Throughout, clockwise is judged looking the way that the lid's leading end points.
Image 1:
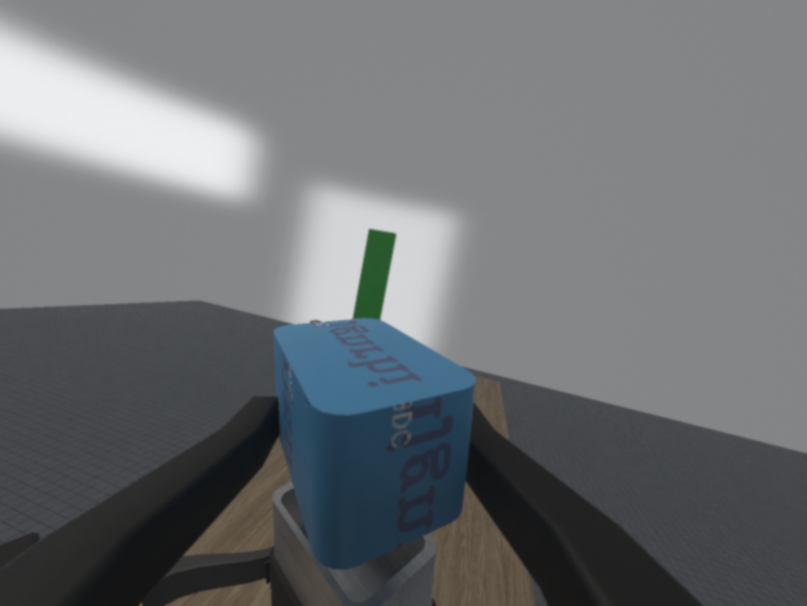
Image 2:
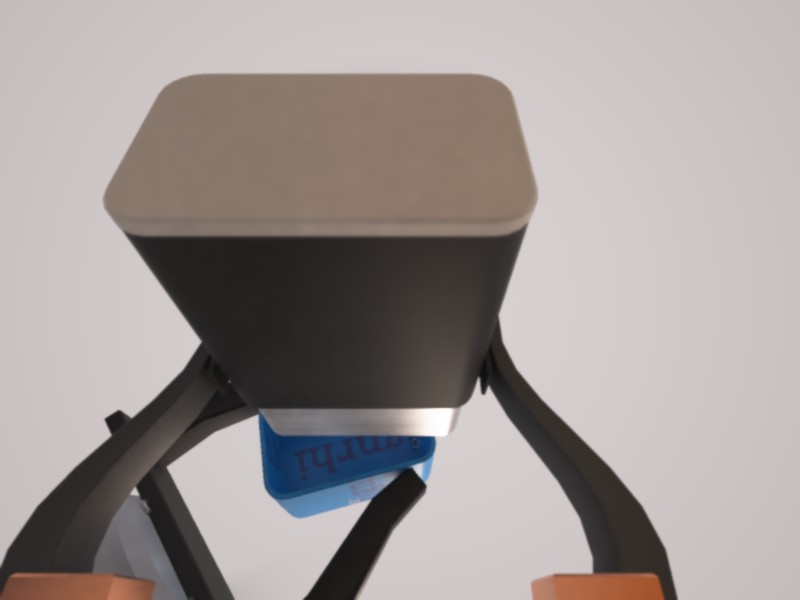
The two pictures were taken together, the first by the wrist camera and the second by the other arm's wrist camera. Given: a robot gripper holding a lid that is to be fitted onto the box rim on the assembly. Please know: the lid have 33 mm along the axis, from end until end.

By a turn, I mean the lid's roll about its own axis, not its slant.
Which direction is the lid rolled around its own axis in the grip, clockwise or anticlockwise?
anticlockwise
